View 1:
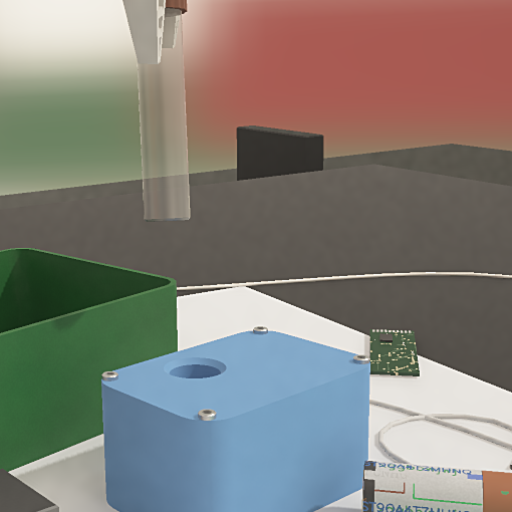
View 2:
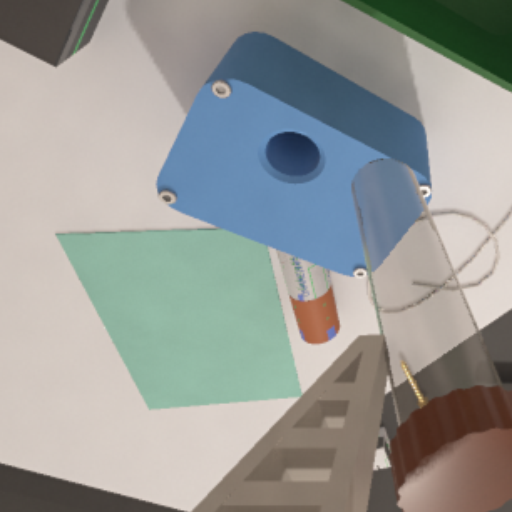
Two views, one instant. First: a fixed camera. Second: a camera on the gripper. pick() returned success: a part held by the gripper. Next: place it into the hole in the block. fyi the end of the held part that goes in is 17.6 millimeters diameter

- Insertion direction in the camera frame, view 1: [0.04, 0.97, 0.23]
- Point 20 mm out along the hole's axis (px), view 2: [282, 189]
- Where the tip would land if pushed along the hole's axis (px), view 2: [386, 110]
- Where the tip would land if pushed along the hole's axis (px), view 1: [170, 336]
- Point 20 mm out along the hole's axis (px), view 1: [193, 313]
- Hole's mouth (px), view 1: [194, 367]
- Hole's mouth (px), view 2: [292, 157]
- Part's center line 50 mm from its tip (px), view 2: [422, 310]

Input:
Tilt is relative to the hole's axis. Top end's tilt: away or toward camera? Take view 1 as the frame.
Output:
away

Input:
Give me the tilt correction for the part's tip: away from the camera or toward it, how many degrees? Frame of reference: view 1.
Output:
Away from the camera, 10°
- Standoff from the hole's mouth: 46 mm

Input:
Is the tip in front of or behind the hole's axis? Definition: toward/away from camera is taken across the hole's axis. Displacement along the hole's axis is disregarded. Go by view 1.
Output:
Behind

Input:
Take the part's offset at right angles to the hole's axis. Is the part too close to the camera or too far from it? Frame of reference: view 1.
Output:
Too far
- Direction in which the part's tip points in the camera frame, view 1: [0.05, 1.00, 0.06]
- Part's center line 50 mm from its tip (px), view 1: [161, 88]
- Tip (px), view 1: [167, 220]
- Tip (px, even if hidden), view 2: [384, 185]

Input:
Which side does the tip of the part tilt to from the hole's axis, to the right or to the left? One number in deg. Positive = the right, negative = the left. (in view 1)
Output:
1

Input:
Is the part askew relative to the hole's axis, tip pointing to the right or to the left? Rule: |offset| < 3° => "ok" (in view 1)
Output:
ok
